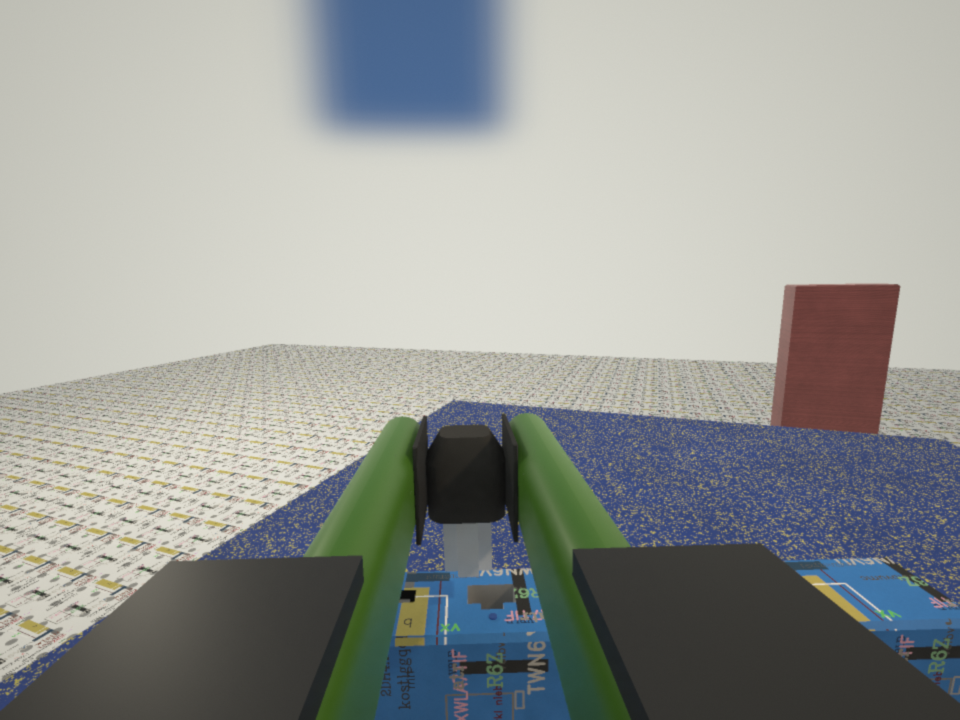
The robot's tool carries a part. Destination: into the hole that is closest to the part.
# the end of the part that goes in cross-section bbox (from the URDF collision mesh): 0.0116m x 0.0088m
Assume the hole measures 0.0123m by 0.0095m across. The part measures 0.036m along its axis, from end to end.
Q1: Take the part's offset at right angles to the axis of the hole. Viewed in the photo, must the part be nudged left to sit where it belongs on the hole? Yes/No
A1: No
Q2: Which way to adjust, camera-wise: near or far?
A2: Far.
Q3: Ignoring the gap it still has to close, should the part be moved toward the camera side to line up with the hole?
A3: No
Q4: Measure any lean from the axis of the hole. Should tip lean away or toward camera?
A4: toward
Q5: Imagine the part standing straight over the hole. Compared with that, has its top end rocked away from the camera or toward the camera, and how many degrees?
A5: Toward the camera, 3.3 degrees.
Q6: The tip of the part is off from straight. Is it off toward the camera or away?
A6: away
